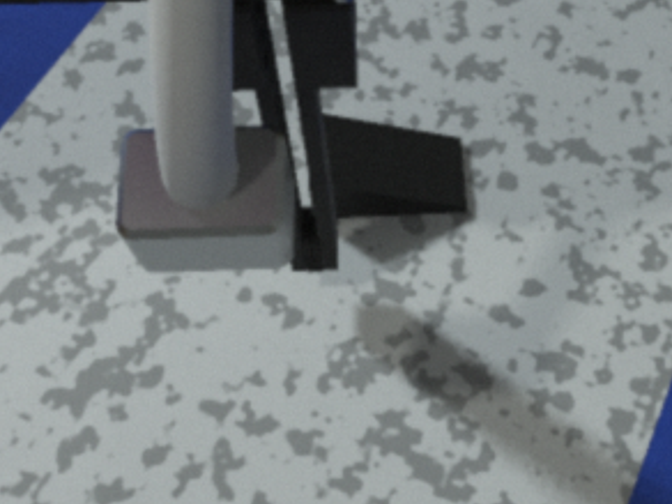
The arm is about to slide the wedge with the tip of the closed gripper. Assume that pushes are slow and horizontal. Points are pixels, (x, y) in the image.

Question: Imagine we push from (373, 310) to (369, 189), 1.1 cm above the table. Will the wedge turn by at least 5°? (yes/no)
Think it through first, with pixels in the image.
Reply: In the image, it goes mostly up.
The center of mass is at (369, 168). Projected to the push's height, it's at (368, 163).
The push's line passes through the center of mass.
Pushing up, through the center of mass, slides it with almost no turn.
Answer: no
